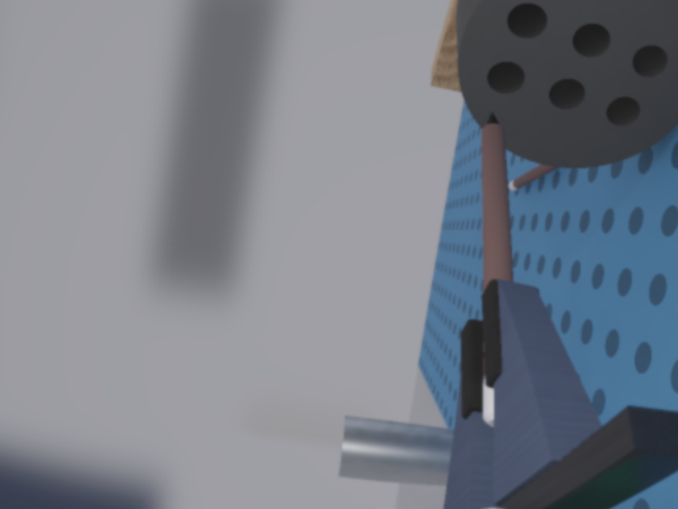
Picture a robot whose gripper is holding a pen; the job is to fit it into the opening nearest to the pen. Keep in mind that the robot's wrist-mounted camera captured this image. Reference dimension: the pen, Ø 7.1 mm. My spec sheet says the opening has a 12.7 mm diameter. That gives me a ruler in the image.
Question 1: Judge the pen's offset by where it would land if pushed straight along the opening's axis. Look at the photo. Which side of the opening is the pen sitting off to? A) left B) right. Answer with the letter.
A
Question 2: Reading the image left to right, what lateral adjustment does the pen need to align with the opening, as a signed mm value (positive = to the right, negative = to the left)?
+6.3 mm
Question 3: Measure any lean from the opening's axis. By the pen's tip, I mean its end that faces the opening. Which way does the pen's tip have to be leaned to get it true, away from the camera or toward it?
Away
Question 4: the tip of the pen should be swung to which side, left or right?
left
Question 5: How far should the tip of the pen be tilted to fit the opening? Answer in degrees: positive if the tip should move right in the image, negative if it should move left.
-2°
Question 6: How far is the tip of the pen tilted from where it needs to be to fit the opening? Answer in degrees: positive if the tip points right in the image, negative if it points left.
+2°
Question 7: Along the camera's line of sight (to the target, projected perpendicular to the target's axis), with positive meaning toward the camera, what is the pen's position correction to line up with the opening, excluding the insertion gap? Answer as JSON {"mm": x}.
{"mm": 3.7}
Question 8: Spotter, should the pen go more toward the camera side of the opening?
Yes
